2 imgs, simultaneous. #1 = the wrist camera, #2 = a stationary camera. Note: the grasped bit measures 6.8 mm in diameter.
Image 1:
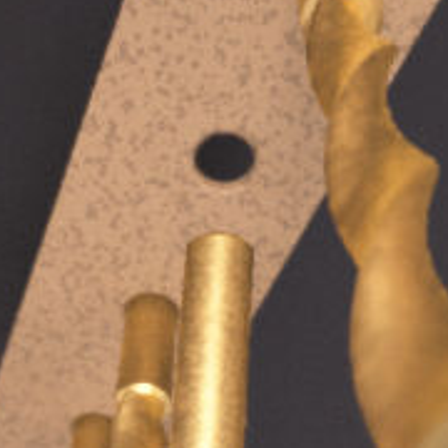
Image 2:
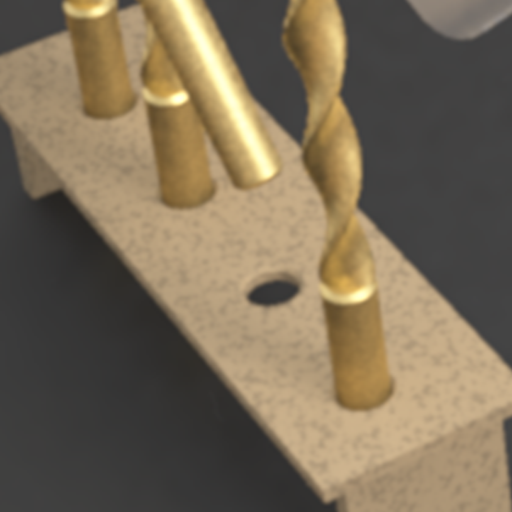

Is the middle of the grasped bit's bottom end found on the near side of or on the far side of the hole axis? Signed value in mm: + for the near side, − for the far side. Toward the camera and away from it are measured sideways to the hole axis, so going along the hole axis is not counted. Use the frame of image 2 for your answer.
+0.2
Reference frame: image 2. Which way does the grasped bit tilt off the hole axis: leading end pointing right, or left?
right
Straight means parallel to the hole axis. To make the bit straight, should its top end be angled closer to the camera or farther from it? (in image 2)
It should be angled closer to the camera.
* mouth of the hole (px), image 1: x=224, y=163
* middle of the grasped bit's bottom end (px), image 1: x=220, y=245
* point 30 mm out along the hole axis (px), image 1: x=223, y=334
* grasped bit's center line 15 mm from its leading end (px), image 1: x=210, y=388
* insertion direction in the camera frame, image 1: [0.02, -0.71, 0.70]
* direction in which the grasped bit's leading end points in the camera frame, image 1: [0.07, -0.96, 0.28]
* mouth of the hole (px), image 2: x=271, y=286
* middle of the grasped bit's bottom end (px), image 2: x=260, y=179
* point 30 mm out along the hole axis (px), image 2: x=241, y=95
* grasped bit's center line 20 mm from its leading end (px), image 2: x=188, y=36
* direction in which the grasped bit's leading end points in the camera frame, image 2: [0.38, 0.88, 0.30]
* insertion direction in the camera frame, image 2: [0.01, 0.80, 0.60]
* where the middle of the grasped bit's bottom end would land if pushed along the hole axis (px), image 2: x=277, y=286
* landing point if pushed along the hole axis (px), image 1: x=221, y=158
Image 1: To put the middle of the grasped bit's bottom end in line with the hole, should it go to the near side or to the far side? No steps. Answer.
far side
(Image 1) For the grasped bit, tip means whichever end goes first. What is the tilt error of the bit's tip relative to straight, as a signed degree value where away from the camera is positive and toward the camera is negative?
-28°
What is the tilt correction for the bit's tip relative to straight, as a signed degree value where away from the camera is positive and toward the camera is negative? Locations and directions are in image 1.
+28°
